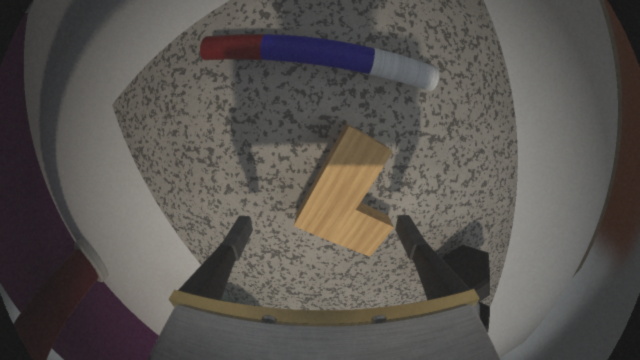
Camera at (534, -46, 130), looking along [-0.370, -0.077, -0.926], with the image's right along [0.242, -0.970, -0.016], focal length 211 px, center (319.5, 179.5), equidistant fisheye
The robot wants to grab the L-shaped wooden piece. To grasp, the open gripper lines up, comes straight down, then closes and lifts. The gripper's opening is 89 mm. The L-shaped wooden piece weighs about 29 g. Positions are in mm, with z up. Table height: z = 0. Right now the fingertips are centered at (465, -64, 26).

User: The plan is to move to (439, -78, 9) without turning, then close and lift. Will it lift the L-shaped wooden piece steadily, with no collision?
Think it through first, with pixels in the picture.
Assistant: Open fingertips: (274, 243) and (392, 242)
Their height above the table: 9 mm
Way in: clear.
The fingers overlap it by 7 mm from their tips.
They meet a corner or a slope.
That's too steep for friction to hold.
Answer: No
